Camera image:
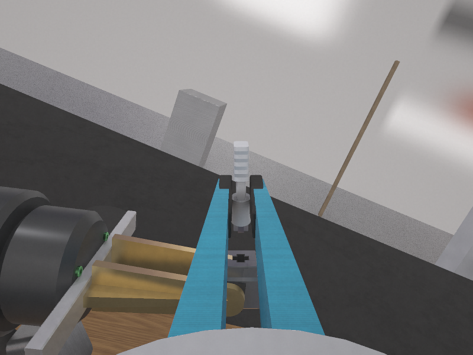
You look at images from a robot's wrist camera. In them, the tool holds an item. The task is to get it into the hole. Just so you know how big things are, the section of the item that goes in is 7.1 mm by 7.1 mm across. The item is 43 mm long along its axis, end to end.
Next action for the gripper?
It's lined up and straight, so guide it straight in.

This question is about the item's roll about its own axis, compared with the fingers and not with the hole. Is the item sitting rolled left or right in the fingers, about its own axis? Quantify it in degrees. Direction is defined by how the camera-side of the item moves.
Unclear from this view: somewhere between 10.0° left and 22.0° right. I'd look again from closer, or from another side.

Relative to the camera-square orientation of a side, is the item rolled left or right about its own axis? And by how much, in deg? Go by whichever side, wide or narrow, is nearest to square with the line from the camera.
Can't tell exactly from this view: somewhere between 6.0° left and 26.0° right. A closer look or another angle would help.

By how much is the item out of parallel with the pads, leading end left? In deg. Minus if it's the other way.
-0.1

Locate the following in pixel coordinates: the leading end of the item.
(240, 229)

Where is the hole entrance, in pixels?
(240, 258)

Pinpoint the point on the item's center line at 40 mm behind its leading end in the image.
(241, 149)

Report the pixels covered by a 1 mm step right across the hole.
2.0

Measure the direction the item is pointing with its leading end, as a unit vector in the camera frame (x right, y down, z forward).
[0.00, 0.95, 0.30]

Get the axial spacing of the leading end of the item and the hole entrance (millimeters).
15.7 mm

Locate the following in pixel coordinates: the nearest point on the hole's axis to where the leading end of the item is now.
(240, 229)

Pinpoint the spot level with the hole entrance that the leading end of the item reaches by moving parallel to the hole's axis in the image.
(240, 258)
